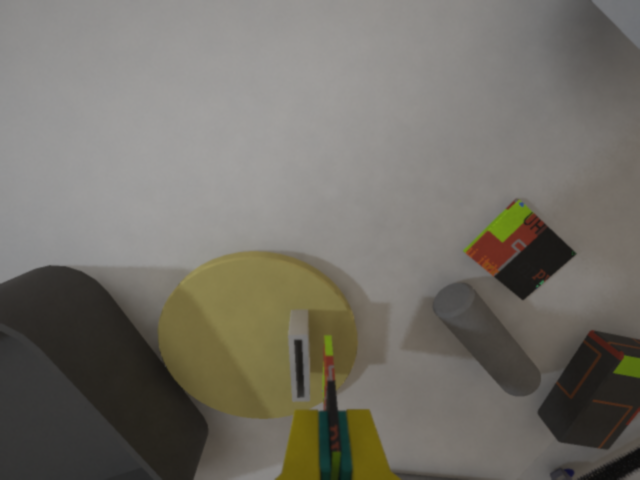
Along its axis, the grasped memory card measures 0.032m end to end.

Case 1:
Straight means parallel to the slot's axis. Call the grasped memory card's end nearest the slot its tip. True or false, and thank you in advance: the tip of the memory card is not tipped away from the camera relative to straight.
True
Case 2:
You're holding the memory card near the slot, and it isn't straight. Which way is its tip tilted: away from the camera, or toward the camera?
toward
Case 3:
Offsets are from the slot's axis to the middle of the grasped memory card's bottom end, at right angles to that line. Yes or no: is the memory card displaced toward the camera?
Yes
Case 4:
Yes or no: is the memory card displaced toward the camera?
Yes
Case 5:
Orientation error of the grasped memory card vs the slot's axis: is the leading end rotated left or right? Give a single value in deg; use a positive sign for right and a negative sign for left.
-1
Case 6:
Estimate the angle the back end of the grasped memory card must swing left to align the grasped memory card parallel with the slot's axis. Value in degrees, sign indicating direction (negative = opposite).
1
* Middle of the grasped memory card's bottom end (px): (326, 361)
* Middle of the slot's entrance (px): (299, 369)
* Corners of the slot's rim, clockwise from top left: (293, 339), (302, 339), (304, 397), (297, 397)
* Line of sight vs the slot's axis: 44 deg
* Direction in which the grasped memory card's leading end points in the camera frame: [-0.04, -0.50, 0.86]
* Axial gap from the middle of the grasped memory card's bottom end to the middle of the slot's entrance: 2.0 mm
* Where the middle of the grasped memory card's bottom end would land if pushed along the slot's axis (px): (326, 357)
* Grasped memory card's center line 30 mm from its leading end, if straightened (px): (332, 457)
